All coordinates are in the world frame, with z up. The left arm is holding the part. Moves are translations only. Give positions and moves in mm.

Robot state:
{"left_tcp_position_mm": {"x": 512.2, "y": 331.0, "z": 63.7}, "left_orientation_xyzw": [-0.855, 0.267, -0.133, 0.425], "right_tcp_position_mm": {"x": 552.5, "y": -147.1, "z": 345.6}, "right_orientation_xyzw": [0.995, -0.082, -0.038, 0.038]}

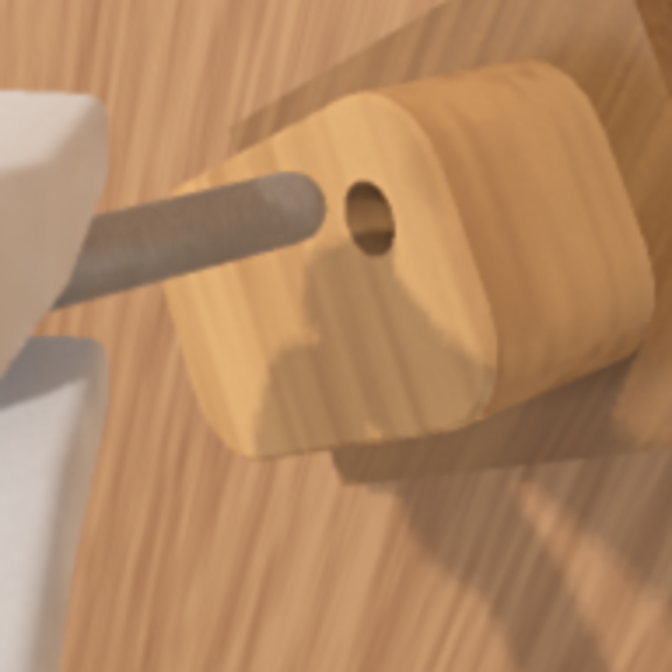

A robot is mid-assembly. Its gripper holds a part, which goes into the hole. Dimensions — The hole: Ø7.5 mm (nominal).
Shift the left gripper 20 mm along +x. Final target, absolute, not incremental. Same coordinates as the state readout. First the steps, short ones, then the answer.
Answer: Now at {"x": 512.2, "y": 331.0, "z": 63.7}
Move by {"x": 20.0, "y": 0.0, "z": 0.0}
x: 512.2 + 20.0 = 532.2
y: 331.0 + 0.0 = 331.0
z: 63.7 + 0.0 = 63.7
=> {"x": 532.2, "y": 331.0, "z": 63.7}
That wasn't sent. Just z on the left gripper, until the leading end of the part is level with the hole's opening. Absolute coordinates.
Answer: {"x": 512.2, "y": 331.0, "z": 55.1}
